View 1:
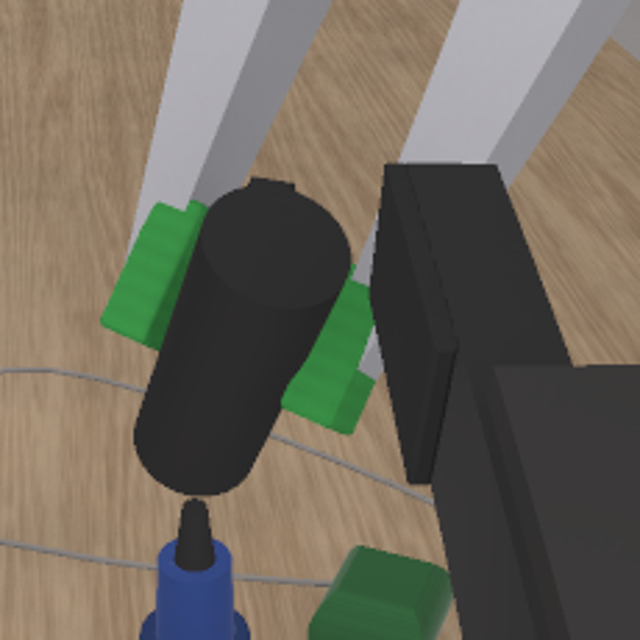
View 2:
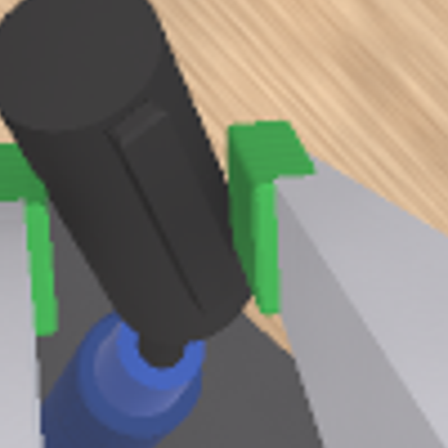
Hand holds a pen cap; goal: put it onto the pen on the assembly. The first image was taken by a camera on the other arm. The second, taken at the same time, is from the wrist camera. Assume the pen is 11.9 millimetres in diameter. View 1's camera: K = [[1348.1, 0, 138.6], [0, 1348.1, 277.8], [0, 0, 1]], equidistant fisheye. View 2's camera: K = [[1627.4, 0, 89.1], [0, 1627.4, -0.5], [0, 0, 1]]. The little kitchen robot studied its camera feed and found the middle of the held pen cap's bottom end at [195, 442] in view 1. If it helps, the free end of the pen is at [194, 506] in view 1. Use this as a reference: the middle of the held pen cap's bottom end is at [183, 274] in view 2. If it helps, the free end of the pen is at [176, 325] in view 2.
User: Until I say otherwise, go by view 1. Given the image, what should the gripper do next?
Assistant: Swing the pen cap's rear end 12 degrees left and 25 degrees to the far side, pivoting on its lower end. Shift the pen cap 3 mm to the far side. Then push it straight on.
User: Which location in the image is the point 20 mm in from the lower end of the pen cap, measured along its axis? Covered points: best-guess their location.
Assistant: [229, 360]
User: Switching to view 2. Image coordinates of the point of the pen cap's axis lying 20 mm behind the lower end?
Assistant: [136, 181]
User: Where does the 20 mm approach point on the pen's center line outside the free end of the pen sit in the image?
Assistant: [214, 280]
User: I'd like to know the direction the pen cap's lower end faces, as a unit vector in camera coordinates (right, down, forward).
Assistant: [0.28, 0.59, 0.76]
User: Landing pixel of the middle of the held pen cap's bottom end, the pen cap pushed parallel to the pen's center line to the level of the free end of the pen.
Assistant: [160, 304]
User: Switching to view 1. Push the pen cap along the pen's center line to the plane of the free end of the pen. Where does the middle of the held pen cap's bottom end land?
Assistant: [195, 519]
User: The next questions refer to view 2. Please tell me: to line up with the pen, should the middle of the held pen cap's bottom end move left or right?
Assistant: Right
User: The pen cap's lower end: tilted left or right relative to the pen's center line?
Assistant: Right
